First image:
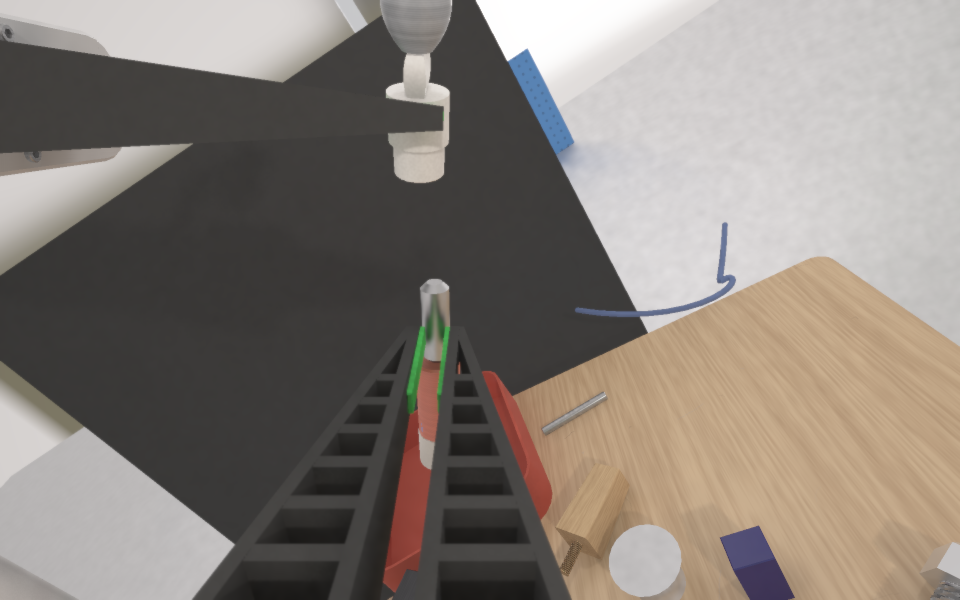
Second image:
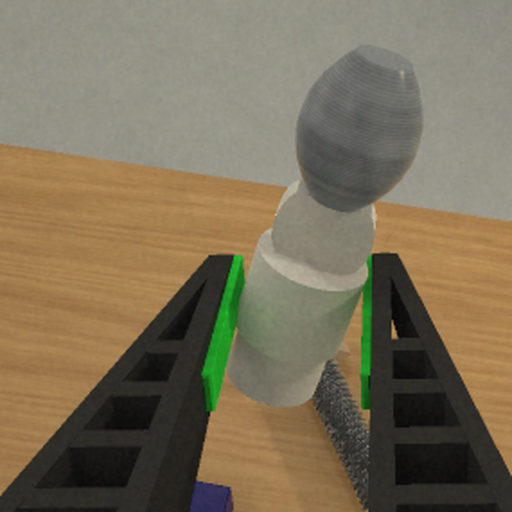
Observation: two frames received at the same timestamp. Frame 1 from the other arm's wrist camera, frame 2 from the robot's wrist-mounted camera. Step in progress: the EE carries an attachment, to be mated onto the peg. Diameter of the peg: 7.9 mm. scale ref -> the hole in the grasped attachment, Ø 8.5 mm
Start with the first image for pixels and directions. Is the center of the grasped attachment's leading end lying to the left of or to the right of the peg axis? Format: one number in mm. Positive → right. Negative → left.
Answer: -2.8
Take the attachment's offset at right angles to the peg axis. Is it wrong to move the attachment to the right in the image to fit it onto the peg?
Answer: No
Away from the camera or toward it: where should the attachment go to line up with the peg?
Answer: Toward it
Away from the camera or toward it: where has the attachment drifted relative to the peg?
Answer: Away from it
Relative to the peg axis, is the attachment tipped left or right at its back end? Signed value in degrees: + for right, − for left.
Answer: 2
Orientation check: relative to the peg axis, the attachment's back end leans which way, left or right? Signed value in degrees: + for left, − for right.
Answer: -2
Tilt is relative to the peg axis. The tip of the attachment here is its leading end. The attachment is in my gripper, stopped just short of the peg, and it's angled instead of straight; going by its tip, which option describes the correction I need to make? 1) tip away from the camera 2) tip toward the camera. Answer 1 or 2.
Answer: 2
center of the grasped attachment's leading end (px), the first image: (419, 172)
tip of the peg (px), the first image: (434, 281)
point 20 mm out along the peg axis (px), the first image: (431, 209)
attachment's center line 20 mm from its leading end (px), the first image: (418, 102)
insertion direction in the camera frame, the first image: [0.00, 0.91, 0.42]
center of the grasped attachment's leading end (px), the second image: (271, 376)
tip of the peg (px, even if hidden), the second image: (404, 481)
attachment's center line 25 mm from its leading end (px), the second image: (318, 244)
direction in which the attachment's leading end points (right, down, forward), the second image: [-0.32, 0.84, 0.44]
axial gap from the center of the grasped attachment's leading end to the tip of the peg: 25.0 mm
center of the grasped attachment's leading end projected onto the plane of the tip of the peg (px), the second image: (268, 491)
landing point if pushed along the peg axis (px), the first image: (423, 253)
